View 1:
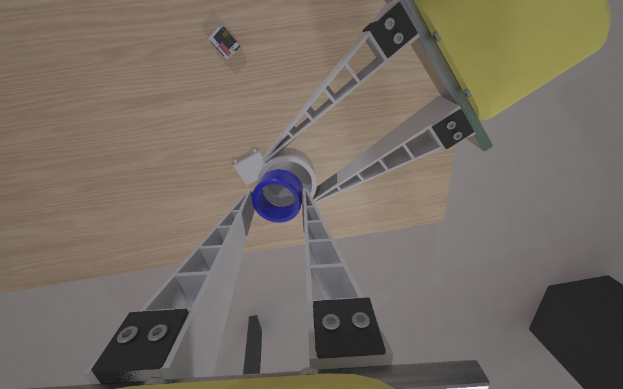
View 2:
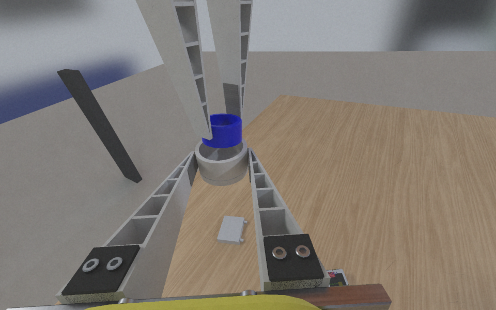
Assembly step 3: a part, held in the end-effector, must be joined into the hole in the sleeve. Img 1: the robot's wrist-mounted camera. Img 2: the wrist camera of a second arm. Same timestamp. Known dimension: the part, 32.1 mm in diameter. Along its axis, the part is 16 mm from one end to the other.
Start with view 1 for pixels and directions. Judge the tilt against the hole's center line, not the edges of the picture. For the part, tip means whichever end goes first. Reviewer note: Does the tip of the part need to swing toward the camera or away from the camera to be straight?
The tip needs to swing 3.2° away from the camera.
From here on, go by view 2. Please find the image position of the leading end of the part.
(222, 139)
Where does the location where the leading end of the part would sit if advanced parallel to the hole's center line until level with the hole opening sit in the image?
(222, 143)
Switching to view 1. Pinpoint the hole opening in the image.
(287, 185)
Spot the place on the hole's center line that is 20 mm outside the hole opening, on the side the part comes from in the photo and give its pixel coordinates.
(286, 197)
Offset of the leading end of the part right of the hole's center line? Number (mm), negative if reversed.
-4.3
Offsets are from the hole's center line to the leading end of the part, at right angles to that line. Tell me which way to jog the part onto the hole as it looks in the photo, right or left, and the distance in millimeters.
Right, 4.3 millimeters
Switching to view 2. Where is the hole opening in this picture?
(221, 146)
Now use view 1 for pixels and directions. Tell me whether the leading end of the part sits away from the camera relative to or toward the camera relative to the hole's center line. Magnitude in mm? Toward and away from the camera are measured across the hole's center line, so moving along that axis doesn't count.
Away, 2.9 mm
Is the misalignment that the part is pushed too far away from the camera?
Yes
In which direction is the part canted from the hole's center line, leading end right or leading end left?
Right
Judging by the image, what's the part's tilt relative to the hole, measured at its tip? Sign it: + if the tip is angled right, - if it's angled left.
7.9°
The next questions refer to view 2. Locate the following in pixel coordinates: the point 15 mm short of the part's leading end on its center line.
(221, 121)
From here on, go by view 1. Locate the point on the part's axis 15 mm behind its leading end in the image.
(276, 201)
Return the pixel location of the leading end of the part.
(280, 190)
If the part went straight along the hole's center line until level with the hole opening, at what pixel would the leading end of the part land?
(280, 188)
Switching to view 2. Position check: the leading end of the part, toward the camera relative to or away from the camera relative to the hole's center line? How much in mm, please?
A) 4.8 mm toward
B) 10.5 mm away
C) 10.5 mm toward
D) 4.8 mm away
D
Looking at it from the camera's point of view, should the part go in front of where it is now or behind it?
front
